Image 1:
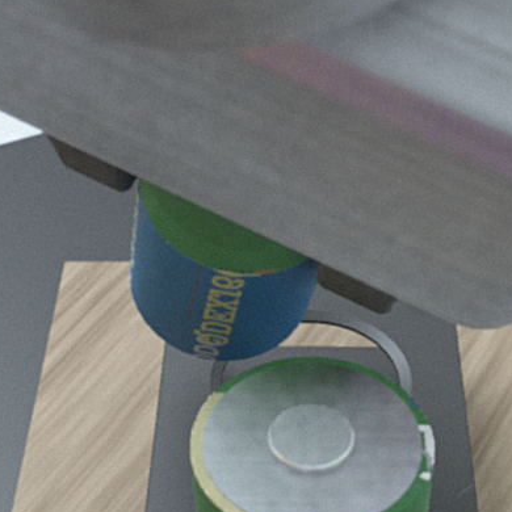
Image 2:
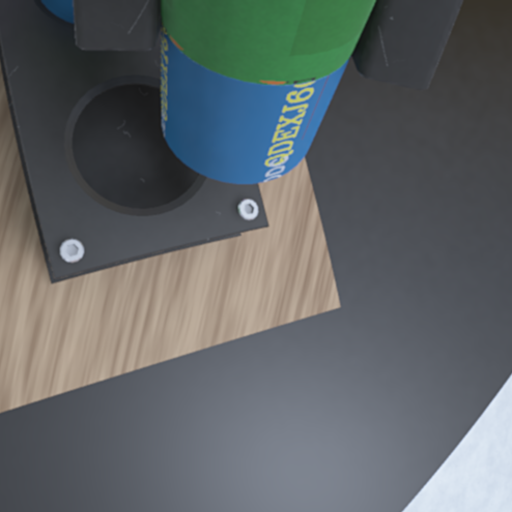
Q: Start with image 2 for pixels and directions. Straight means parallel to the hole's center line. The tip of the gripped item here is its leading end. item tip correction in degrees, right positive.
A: -15
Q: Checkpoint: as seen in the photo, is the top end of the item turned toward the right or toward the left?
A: left
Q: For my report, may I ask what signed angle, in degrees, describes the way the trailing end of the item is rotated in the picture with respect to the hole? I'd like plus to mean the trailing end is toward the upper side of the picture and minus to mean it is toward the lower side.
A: +16°
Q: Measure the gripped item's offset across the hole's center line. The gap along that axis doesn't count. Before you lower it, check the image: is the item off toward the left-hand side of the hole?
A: No
